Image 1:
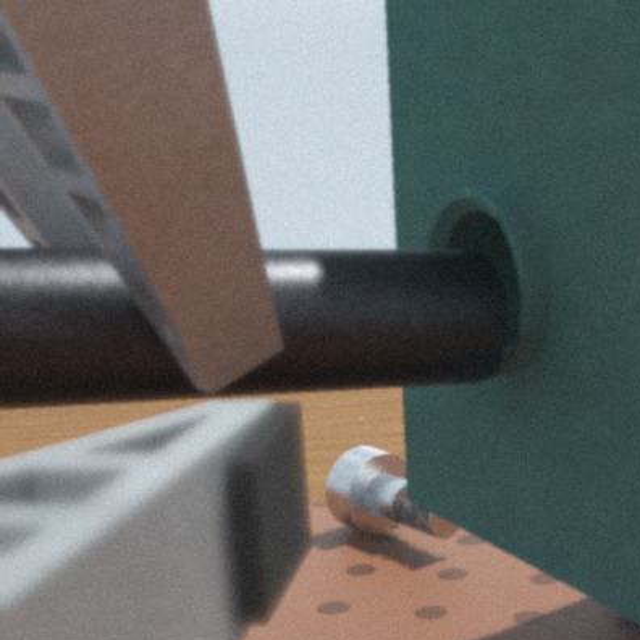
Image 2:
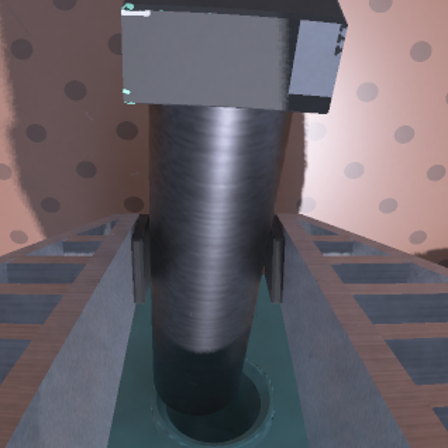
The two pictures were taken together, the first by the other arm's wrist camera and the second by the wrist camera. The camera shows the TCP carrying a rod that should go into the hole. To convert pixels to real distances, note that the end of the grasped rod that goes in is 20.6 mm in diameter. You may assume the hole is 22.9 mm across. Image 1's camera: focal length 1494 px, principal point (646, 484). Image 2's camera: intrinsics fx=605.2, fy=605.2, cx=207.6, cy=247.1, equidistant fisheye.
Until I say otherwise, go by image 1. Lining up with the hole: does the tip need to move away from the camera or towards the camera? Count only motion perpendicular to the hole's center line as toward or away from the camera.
Away
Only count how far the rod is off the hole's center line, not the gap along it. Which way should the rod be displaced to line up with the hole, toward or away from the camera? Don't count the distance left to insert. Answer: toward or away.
away
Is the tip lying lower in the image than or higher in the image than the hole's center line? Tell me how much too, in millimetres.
Lower, 5 mm
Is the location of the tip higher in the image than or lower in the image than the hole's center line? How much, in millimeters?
Lower, 5 mm
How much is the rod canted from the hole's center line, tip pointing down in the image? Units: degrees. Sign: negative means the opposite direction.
+6
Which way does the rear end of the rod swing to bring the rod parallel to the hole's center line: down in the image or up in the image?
Down
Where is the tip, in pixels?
(473, 316)
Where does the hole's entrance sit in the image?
(472, 285)
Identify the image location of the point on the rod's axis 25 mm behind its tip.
(323, 320)
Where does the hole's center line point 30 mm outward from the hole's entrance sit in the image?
(296, 309)
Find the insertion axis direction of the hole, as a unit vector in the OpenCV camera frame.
[0.78, -0.20, 0.59]
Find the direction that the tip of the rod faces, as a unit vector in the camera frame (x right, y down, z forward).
[0.80, -0.09, 0.59]
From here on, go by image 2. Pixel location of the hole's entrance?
(213, 396)
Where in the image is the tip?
(196, 377)
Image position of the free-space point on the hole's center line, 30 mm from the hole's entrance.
(216, 313)
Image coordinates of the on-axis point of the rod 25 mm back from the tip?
(201, 317)
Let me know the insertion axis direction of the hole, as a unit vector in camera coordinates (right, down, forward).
[-0.02, 0.74, 0.67]
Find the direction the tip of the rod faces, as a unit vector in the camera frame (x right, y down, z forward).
[-0.06, 0.66, 0.75]
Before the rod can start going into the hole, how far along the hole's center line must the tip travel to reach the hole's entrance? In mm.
2 mm
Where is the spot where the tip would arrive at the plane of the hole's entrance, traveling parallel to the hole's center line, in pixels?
(196, 383)
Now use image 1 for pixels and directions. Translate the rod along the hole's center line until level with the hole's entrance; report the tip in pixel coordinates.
(486, 314)
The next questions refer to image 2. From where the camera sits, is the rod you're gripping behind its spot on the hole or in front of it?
Behind
